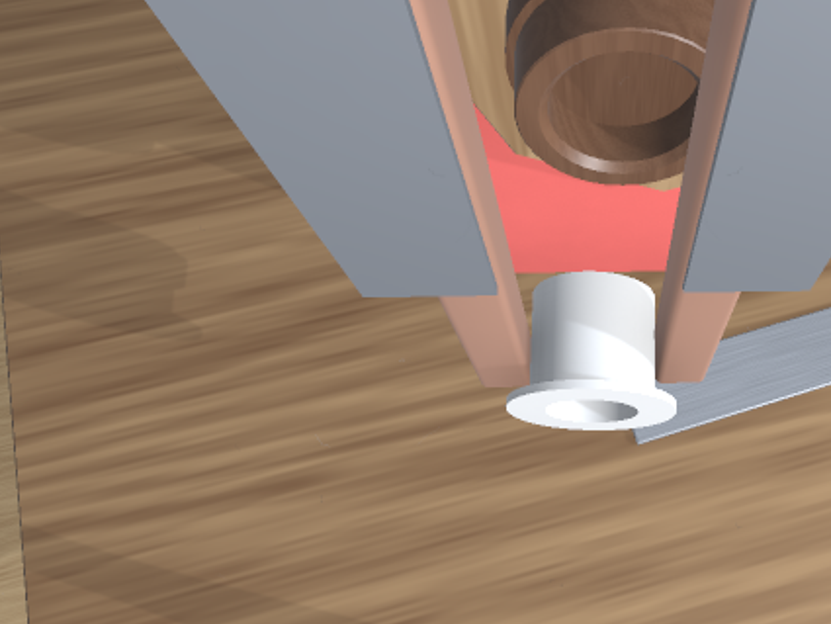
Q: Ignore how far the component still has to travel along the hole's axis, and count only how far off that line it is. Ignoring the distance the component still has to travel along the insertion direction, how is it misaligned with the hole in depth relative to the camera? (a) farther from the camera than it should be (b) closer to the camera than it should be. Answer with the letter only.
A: a

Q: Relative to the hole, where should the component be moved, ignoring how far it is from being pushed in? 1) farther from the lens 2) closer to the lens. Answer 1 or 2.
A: 2

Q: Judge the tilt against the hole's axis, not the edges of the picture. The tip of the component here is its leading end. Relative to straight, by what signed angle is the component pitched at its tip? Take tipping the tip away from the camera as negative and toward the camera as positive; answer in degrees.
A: +3°

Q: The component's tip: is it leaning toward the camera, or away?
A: toward

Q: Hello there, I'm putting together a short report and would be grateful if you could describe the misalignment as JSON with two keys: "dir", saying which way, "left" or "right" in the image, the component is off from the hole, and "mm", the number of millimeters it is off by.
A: {"dir": "left", "mm": 9.1}

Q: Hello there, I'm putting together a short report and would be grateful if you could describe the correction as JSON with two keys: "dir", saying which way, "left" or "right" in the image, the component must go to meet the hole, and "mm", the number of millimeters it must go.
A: {"dir": "right", "mm": 9.1}

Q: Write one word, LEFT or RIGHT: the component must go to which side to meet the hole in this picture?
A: RIGHT

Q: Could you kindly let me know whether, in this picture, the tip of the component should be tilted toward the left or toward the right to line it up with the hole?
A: The tip should be tilted toward the left.
